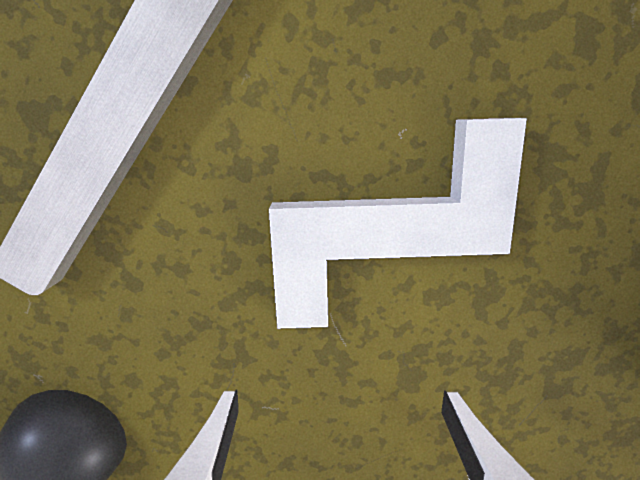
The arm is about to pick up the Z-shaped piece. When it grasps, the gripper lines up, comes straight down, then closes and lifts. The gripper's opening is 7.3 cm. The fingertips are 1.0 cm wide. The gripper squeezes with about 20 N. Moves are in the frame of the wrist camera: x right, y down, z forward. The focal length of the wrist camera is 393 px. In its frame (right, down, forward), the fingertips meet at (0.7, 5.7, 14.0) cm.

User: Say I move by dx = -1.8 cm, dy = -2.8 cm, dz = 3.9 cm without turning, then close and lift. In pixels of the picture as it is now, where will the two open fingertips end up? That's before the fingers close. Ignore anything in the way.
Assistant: (215, 304) and (376, 305)

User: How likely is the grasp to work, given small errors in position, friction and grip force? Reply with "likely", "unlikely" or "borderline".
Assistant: likely

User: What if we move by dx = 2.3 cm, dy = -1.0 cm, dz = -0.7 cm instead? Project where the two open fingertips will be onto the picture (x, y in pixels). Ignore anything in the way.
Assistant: (302, 377) and (516, 378)

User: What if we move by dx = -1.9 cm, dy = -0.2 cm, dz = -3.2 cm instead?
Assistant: (143, 442) and (409, 443)
